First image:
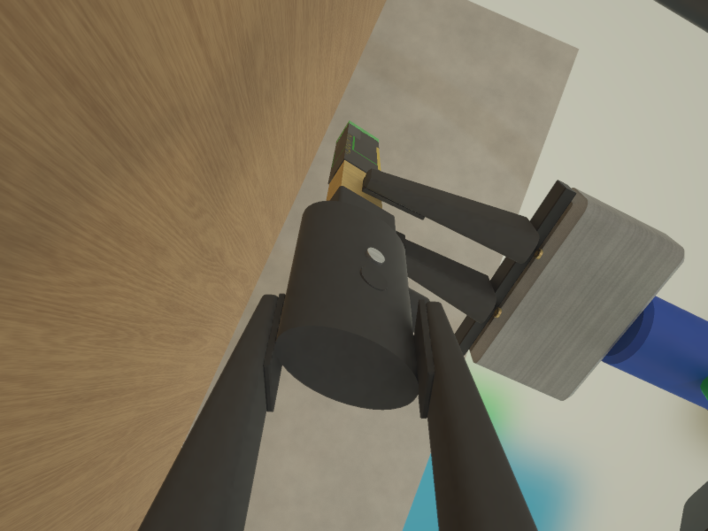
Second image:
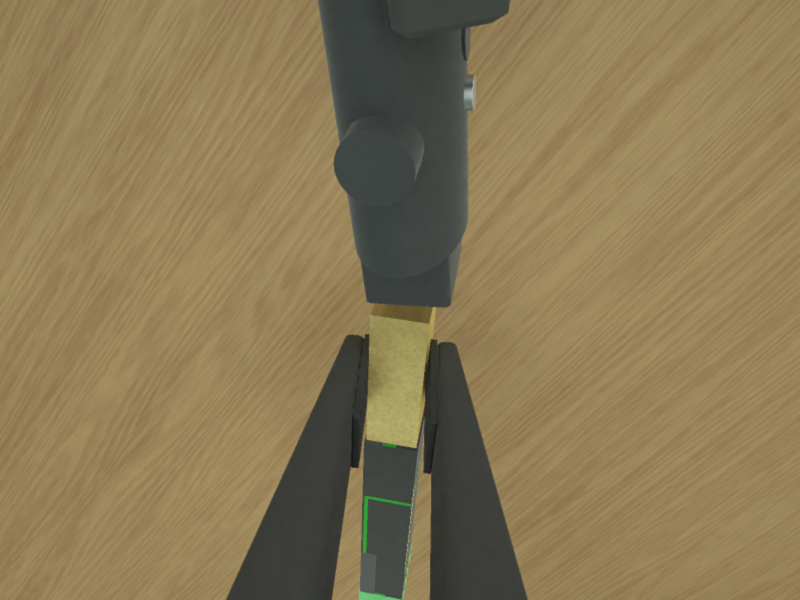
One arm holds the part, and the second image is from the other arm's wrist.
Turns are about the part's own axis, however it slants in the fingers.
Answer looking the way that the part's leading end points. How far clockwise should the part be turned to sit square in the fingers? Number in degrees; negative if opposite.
-31
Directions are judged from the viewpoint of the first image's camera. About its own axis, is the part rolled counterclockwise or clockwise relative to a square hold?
clockwise
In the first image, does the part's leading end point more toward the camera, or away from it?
away
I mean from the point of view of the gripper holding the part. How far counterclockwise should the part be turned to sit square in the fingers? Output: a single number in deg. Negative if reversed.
31
